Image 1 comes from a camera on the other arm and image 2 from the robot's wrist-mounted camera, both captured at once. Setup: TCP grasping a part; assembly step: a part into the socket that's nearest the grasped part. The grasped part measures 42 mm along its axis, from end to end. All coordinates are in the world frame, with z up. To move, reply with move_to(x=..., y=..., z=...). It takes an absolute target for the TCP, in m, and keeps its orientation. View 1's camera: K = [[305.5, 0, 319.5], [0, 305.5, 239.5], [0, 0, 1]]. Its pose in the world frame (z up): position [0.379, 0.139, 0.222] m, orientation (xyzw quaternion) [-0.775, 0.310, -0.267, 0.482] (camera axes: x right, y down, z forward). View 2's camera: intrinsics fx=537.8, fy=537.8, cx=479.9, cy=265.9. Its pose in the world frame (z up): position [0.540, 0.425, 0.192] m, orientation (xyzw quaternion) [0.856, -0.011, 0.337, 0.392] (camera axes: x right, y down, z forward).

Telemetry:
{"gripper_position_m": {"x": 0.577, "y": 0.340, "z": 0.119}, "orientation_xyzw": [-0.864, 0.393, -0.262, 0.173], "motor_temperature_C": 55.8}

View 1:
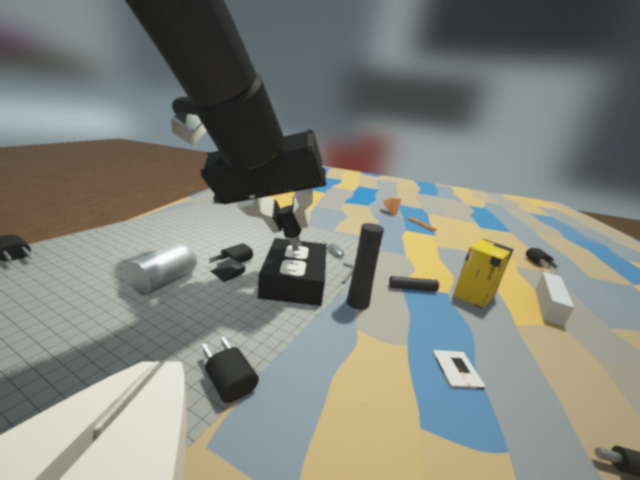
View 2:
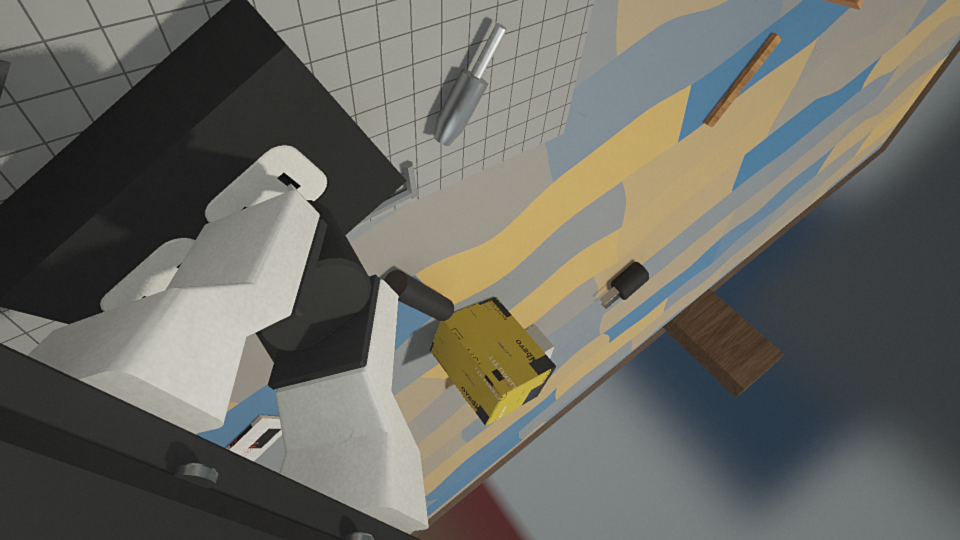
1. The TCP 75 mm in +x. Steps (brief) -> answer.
Now at {"x": 0.577, "y": 0.340, "z": 0.119}
Move by {"x": 0.075, "y": 0.000, "z": 0.000}
x: 0.577 + 0.075 = 0.652
y: 0.340 + 0.000 = 0.340
z: 0.119 + 0.000 = 0.119
Answer: move_to(x=0.652, y=0.340, z=0.119)
